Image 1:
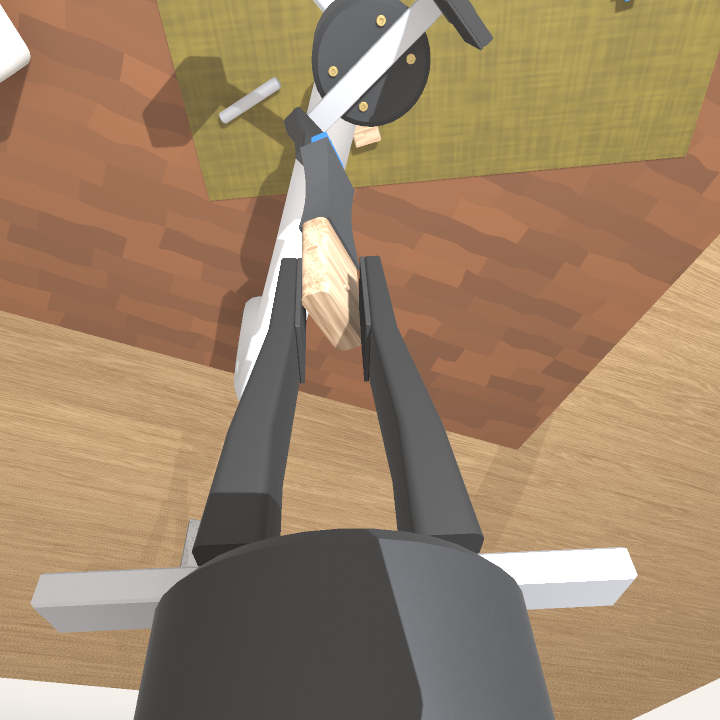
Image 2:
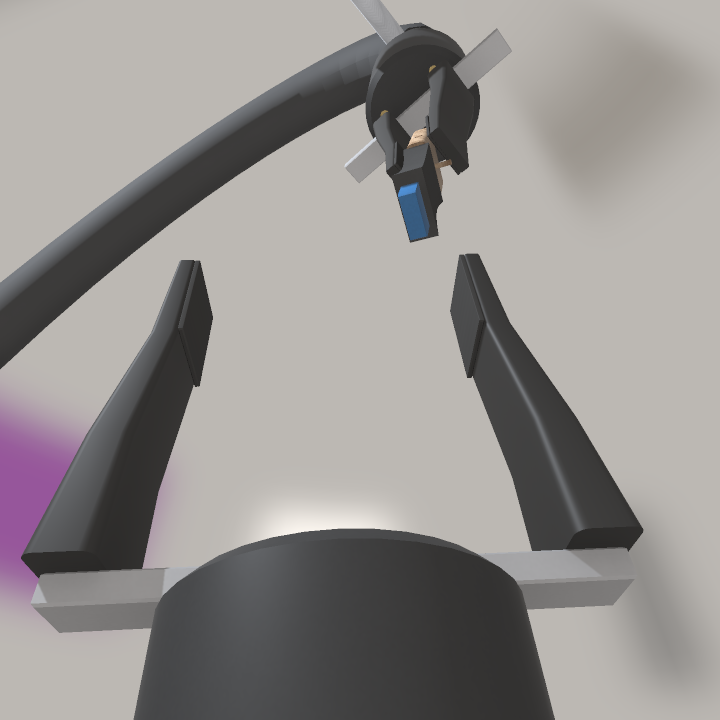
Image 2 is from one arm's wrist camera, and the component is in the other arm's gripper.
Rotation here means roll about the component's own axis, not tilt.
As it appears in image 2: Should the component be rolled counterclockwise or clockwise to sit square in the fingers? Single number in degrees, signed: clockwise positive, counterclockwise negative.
-24
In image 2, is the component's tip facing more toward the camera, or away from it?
toward
